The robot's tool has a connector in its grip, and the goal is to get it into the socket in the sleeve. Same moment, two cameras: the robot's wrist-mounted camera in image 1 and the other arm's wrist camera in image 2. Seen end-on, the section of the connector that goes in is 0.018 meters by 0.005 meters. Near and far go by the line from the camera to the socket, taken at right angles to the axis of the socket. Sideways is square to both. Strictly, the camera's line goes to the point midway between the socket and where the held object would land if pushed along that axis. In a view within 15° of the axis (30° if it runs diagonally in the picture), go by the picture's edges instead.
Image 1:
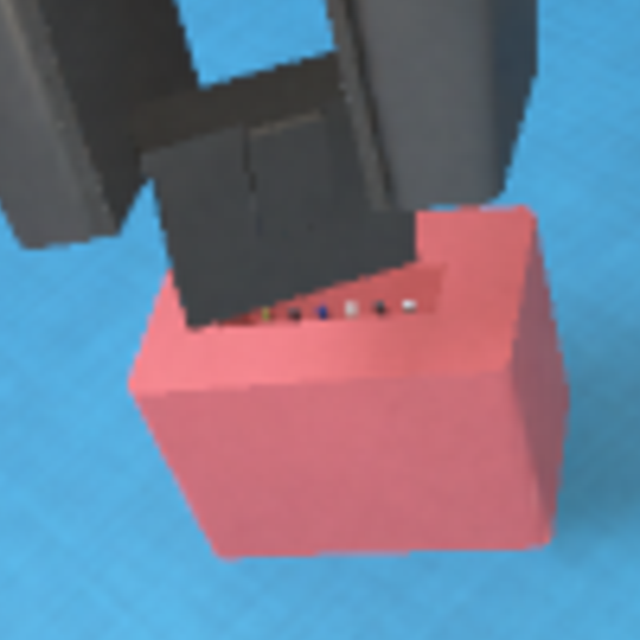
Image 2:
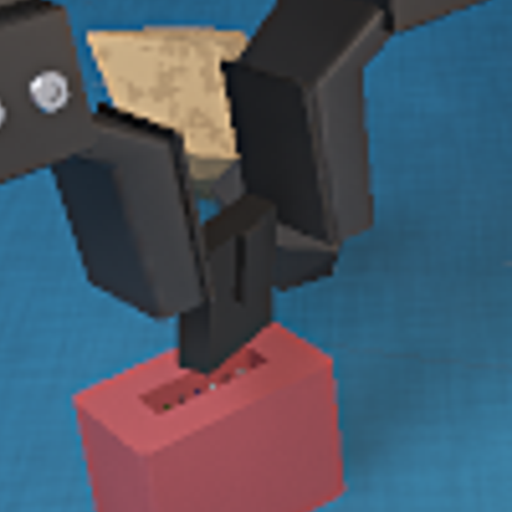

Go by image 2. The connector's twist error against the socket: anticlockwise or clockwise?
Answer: The twist error is anticlockwise.

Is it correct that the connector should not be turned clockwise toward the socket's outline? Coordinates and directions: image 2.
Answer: No

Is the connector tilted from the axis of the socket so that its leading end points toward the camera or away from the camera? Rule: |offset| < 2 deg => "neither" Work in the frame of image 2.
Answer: Toward

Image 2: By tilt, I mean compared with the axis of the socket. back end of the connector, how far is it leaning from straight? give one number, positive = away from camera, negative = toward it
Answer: +4.3°

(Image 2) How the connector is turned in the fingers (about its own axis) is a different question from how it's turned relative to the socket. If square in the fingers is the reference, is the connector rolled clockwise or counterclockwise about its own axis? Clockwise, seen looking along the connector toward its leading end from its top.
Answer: Counterclockwise

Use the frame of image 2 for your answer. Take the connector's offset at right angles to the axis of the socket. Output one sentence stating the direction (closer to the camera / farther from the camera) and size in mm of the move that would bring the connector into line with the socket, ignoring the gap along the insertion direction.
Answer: Move it 5 mm farther from the camera.

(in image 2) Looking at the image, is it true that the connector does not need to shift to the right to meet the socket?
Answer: Yes

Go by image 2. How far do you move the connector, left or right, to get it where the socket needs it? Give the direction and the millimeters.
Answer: 4 mm left

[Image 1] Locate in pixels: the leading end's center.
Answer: (296, 277)

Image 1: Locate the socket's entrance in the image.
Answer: (331, 295)

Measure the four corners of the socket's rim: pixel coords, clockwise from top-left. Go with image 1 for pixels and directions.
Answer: (233, 279), (446, 263), (435, 313), (218, 328)

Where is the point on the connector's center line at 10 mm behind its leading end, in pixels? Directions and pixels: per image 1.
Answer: (282, 179)

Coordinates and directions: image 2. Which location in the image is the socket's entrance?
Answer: (203, 379)

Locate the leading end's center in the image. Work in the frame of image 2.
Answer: (226, 345)

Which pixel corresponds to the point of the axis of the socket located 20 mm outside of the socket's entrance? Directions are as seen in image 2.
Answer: (185, 255)

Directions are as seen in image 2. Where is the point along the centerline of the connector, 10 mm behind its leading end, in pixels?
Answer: (227, 278)

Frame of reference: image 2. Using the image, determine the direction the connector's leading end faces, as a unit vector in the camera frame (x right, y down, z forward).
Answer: [-0.05, 0.90, 0.44]

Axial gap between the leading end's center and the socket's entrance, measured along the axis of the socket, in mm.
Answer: 8 mm

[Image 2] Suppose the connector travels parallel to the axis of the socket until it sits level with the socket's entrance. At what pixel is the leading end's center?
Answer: (233, 396)

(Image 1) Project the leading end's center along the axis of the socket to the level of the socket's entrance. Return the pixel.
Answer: (322, 352)
